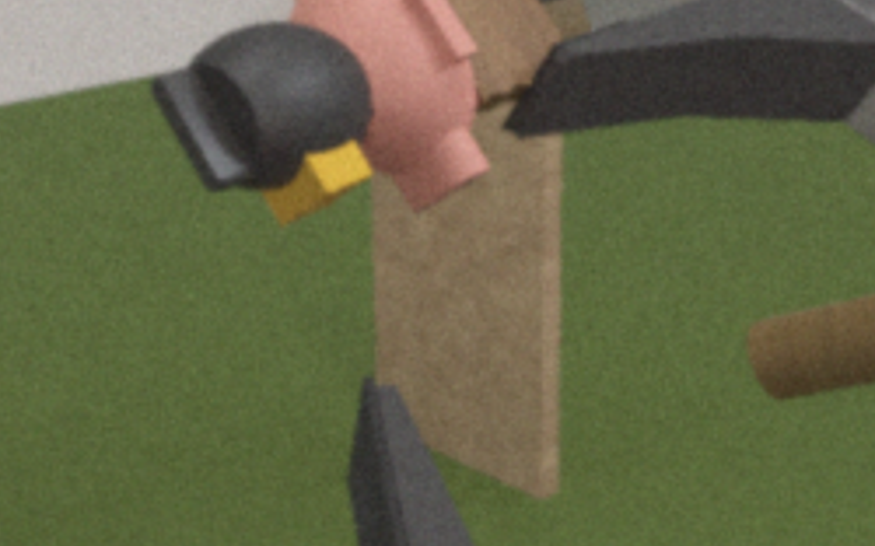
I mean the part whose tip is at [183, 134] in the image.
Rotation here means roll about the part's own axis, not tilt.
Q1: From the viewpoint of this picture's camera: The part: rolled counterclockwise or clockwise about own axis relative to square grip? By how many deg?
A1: Clockwise, 21°

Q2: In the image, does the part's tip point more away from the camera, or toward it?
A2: Toward
